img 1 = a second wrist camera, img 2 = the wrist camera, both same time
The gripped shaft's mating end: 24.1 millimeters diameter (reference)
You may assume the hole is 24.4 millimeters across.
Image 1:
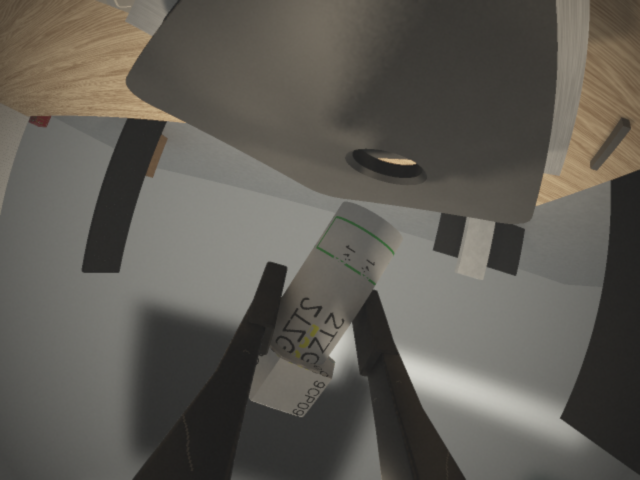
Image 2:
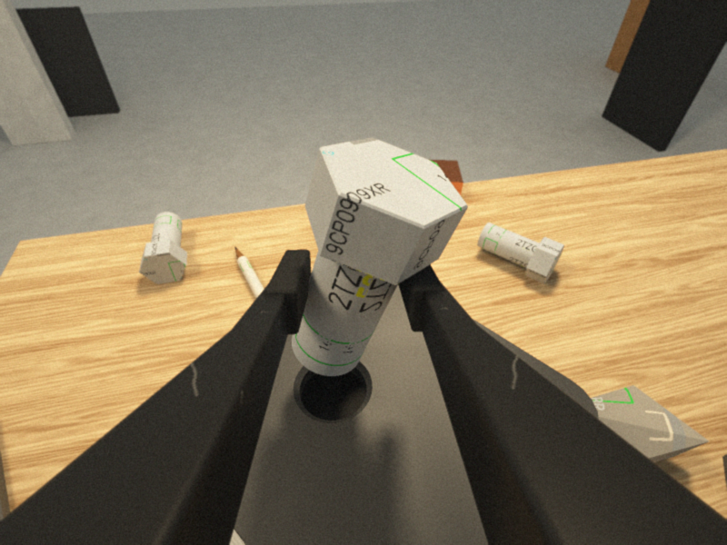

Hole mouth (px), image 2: (333,385)
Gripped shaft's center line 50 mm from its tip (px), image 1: (292,345)
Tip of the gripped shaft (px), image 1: (372,222)
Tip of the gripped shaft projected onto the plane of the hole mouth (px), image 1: (384,173)
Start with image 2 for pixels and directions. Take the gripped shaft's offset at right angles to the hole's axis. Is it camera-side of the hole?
No.
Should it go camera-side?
Yes.
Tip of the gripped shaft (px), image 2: (327,344)
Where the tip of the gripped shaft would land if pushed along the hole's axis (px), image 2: (329,374)
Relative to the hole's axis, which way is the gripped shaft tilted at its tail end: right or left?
Right
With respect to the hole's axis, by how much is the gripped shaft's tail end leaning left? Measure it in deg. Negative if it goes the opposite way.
-16
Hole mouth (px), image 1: (385,168)
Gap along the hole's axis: 18.0 mm
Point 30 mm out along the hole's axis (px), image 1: (362,255)
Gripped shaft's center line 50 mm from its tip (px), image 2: (372,230)
